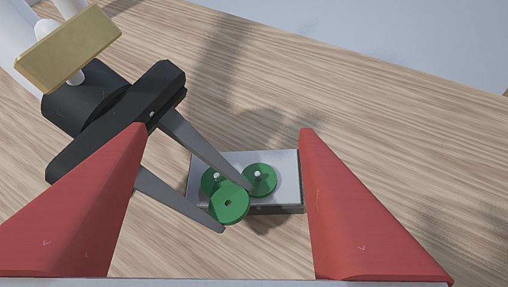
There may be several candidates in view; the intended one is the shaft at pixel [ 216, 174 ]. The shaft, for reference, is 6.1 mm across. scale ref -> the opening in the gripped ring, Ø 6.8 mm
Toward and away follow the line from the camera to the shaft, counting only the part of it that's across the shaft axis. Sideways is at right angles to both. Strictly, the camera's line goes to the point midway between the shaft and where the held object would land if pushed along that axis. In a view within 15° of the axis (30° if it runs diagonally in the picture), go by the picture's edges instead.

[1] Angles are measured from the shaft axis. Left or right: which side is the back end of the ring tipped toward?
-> Left
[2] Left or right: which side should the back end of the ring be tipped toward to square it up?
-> Right
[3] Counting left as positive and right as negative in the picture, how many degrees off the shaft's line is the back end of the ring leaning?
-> 7°
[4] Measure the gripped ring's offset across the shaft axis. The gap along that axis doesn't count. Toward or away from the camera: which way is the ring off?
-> Toward the camera
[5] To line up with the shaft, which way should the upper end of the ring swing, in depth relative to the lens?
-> Toward the lens
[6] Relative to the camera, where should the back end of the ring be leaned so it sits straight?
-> Toward the camera
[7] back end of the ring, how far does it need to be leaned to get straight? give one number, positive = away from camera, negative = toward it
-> -9°
